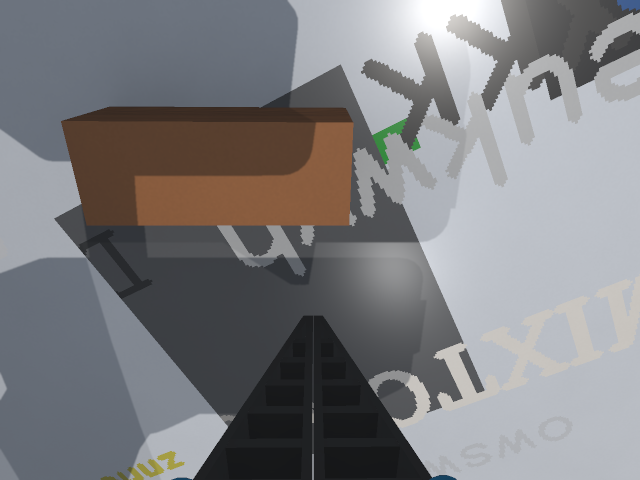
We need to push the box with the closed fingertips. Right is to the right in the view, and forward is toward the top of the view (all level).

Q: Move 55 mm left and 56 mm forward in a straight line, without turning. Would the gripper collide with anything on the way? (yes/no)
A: yes
